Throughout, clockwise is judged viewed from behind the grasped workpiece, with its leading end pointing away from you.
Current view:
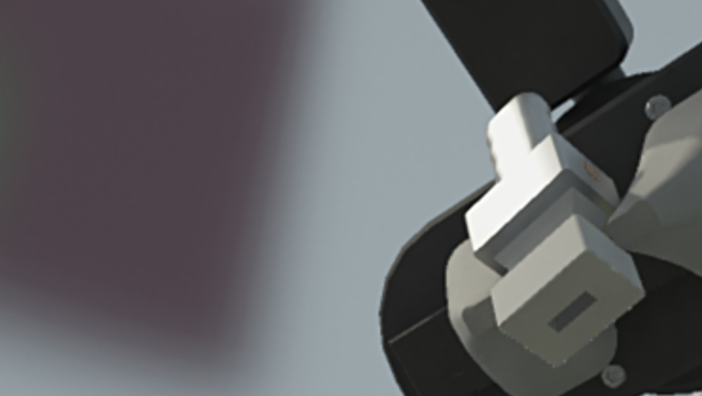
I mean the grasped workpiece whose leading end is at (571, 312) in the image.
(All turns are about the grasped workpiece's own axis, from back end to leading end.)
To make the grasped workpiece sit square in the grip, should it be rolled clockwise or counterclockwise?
Counterclockwise
